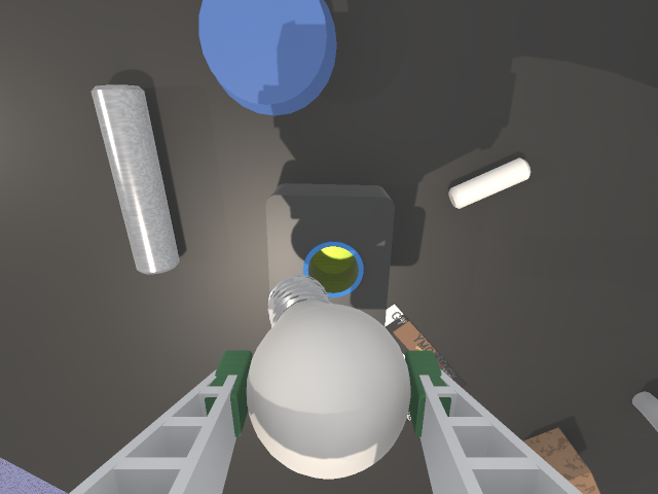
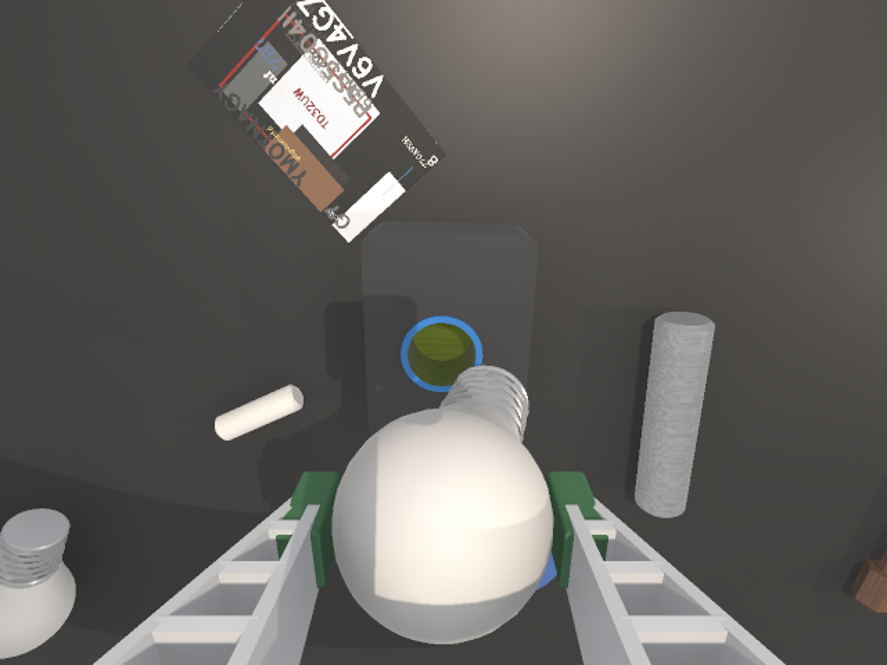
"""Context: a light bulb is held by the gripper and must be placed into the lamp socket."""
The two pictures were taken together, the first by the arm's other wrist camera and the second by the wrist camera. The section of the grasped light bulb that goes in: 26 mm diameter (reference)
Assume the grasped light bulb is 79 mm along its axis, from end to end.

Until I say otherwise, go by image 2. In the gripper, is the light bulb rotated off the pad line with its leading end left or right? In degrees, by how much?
right, 15°
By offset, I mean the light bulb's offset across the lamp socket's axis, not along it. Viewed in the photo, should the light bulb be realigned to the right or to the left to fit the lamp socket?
Left
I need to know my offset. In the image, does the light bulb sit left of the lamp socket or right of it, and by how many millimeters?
Right of it, 16 mm
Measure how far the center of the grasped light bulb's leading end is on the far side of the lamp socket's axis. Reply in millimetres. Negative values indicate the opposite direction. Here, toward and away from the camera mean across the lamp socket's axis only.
2
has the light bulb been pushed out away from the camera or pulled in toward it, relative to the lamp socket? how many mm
pushed out away from the camera, 2 mm
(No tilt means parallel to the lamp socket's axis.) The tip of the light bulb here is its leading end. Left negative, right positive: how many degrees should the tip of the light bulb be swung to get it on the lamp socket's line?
-15°
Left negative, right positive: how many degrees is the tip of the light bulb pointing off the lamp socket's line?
15°
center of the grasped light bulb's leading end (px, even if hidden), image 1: (297, 300)
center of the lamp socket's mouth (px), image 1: (333, 270)
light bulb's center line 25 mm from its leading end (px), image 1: (308, 330)
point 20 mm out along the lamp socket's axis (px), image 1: (333, 287)
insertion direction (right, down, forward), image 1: [0.00, -0.36, 0.93]
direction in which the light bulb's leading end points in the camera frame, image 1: [-0.26, -0.33, 0.91]
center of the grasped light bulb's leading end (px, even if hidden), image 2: (489, 400)
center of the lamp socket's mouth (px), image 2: (441, 355)
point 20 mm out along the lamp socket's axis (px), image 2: (440, 377)
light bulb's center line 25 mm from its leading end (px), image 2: (472, 442)
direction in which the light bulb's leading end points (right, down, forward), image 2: [0.26, -0.36, 0.90]
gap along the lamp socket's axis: 36 mm
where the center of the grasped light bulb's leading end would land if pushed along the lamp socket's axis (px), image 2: (482, 357)
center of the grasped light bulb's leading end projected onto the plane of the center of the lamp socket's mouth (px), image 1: (303, 268)
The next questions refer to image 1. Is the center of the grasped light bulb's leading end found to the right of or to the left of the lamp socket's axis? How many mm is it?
left, 16 mm
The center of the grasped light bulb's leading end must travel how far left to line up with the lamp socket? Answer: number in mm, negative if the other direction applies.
-16
